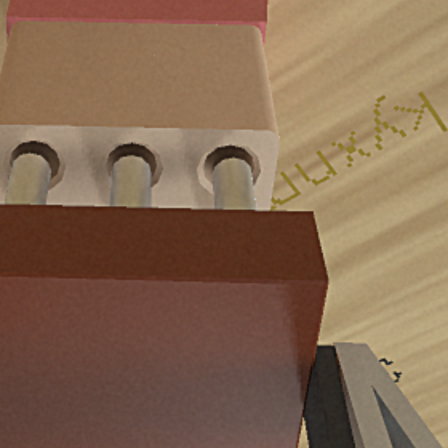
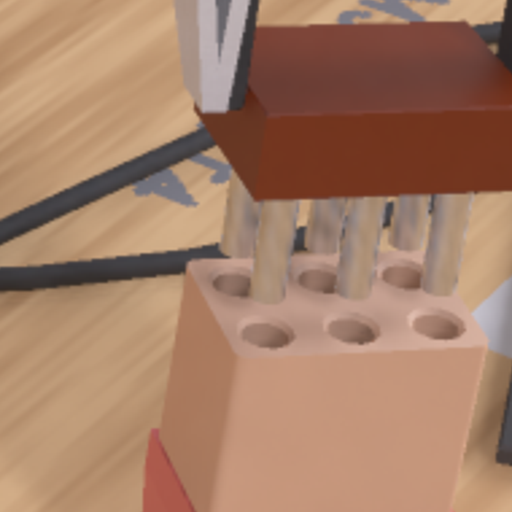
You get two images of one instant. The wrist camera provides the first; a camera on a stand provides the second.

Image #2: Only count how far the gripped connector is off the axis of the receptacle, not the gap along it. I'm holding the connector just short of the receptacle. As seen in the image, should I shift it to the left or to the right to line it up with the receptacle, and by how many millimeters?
To the right, 0.7 mm
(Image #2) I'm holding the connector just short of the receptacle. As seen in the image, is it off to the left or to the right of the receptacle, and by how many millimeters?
To the left, 0.7 mm
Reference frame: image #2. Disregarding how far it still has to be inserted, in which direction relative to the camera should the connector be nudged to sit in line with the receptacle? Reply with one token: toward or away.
toward
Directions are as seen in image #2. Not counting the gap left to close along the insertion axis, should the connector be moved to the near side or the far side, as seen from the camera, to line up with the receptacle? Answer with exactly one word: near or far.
near
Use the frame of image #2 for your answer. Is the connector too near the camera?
No
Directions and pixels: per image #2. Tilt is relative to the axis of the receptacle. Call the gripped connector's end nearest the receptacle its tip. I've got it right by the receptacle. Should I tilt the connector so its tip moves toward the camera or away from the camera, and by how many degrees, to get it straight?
Tip away from the camera, 3°
